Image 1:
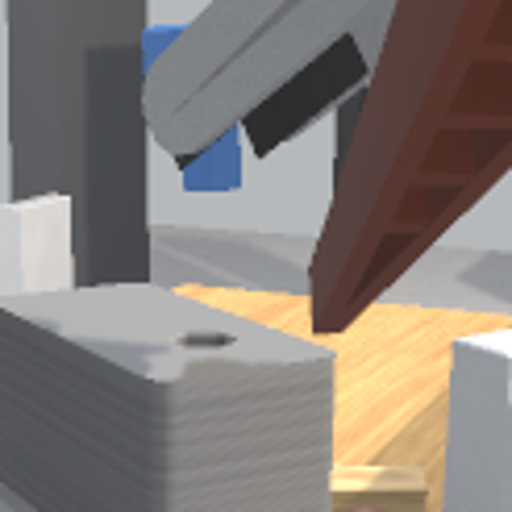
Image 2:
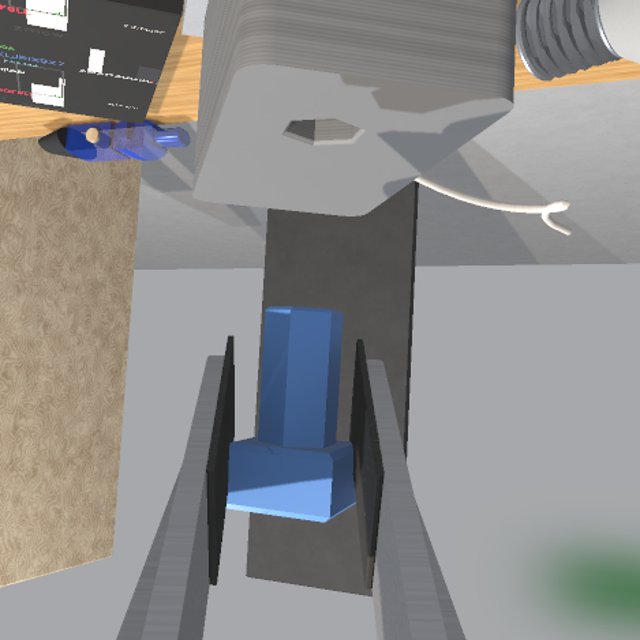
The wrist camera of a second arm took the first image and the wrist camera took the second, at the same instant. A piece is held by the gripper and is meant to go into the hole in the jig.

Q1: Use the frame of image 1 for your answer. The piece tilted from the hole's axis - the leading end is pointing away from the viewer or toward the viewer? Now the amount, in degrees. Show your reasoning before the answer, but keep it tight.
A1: If it were straight, the piece would be seen about 83° from end-on
It's seen about 85° from end-on
Its rear end leans 85 - 83 = 2° away from the viewer, so its leading end points toward the viewer
Answer: 2° toward
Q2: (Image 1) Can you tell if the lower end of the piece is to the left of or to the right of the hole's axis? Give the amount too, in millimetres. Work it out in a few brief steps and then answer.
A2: Leading end at (212, 189), hole at (202, 339)
Gap along the axis ≈ 29.4 mm
Pushed straight in, it lands at (211, 338)
Its miss has a component of 8.7 px to the right
Scale that way ≈ 5.11 px/mm
Offset = 8.7 / 5.11 = 1.7 mm
Answer: 1.7 mm right
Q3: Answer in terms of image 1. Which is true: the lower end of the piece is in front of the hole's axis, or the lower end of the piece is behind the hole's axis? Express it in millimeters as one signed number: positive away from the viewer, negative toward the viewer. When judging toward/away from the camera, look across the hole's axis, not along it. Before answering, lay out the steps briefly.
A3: Image 1: leading end at (212, 189), hole at (202, 339)
Image 2: leading end at (305, 308), hole at (323, 132)
Let g be the gap along the axis, d the offset away from image 1's camera, and s the offset to the right in image 1
s ≈ 1.7 mm
In image 1 it looks 28.6 mm out along the axis: 0.97 g + 0.24 d = 28.6
In image 2 it looks -1.4 mm across the axis (right is positive): -0.69 d - 0.72 s = -1.4
Solving: g = 29.4 mm, d = 0.3 mm
Answer: 0.3
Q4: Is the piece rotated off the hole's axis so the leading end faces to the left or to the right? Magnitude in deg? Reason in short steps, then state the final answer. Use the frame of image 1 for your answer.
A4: Leading end at (212, 189)
10 mm back along its center line: (210, 137)
If it were straight, that would be at (212, 137)
The difference has a component of 2.2 px to the left
At about 5.23 px/mm, that's 2.2 / 5.23 = 0.4 mm
Its rear end leans asin(0.4 / 10) = 2° that way, so its leading end points to the right
Answer: 2° right
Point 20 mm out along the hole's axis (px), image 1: (203, 238)
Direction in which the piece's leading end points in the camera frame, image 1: [0.05, 0.99, 0.12]
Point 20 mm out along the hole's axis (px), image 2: (316, 252)
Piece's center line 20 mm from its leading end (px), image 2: (297, 433)
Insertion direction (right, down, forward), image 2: [0.06, -0.99, 0.09]
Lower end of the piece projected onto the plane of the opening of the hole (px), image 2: (314, 130)
